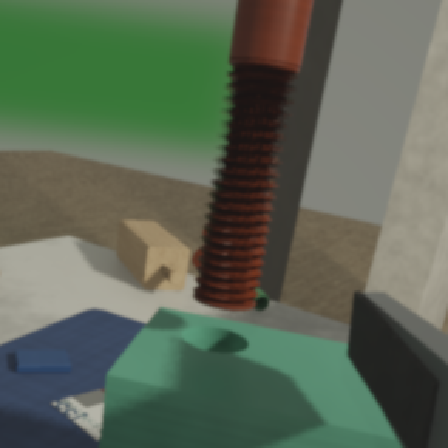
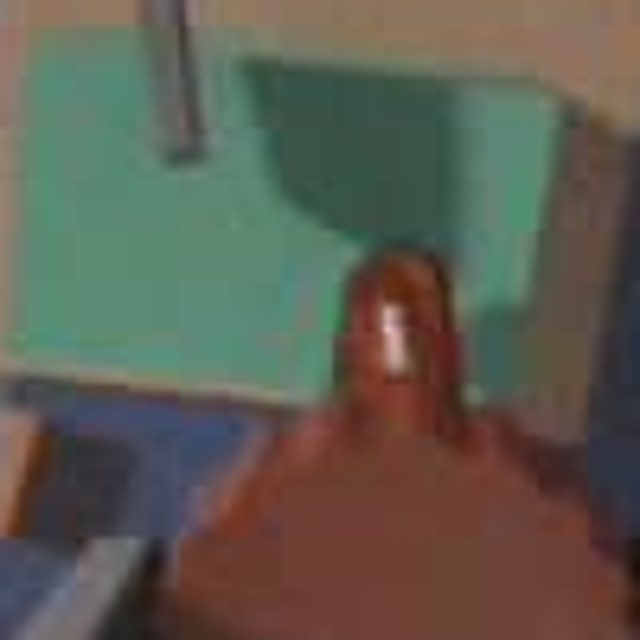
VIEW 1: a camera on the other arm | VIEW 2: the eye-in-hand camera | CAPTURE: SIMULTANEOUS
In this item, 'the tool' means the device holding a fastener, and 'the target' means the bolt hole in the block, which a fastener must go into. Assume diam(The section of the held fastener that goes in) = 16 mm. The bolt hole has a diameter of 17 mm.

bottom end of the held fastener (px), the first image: x=223, y=302
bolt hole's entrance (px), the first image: x=215, y=338
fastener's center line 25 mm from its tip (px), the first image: x=241, y=198
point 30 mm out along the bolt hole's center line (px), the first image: x=235, y=221
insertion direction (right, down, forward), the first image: [-0.12, 0.92, 0.38]
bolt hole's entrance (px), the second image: x=399, y=300
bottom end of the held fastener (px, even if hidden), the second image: x=397, y=301
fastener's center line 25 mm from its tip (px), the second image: x=396, y=357
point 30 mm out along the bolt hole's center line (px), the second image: x=399, y=351
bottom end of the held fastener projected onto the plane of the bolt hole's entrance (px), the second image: x=397, y=285
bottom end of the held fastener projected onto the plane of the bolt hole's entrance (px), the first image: x=216, y=342

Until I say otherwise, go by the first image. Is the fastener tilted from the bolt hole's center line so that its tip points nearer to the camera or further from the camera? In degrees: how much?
4° nearer

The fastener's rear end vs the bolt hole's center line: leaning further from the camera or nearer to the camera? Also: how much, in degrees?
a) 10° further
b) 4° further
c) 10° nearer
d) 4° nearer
b

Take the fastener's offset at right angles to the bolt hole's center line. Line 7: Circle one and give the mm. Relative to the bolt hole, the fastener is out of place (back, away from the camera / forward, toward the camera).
Forward, toward the camera, 2.2 mm

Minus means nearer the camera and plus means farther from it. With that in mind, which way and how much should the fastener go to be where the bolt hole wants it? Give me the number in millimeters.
+2.2 mm
